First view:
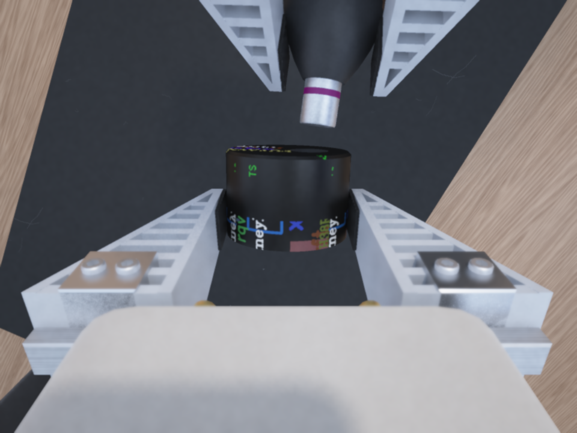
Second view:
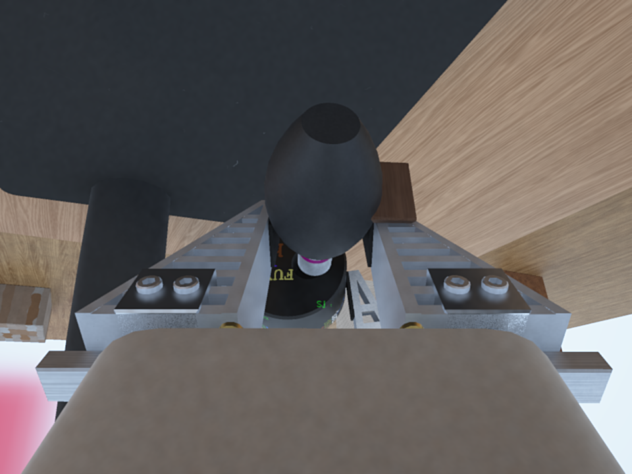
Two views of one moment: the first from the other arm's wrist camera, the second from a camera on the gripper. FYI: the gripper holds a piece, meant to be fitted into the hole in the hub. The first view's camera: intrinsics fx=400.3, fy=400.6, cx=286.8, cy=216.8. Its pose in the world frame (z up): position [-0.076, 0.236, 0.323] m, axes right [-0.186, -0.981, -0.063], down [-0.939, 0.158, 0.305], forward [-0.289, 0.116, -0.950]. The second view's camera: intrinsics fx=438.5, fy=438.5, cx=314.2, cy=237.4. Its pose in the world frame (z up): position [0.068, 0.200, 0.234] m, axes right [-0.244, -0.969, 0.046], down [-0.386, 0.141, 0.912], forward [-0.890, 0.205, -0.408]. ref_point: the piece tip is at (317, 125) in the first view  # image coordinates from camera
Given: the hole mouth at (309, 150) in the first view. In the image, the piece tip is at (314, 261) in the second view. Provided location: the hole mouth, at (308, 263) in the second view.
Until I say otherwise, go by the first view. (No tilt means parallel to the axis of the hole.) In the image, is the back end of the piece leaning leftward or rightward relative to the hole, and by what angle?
Rightward, 6°
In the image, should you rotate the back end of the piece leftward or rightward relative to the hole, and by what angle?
Leftward, 6°
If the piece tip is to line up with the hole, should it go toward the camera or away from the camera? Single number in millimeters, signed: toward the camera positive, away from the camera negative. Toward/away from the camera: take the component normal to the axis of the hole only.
-3.7
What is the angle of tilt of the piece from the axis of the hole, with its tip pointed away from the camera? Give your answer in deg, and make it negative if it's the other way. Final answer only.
-6
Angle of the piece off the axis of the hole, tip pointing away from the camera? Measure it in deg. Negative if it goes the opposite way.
-6
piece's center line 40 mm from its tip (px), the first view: (334, 8)
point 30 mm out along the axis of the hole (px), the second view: (303, 229)
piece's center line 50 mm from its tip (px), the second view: (324, 178)
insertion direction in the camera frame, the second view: [0.04, 0.45, 0.89]
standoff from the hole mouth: 9.5 mm
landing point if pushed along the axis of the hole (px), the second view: (315, 270)
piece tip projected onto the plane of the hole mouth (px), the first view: (316, 151)
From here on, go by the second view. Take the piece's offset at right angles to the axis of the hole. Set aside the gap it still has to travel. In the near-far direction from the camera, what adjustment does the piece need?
Move it farther from the camera.
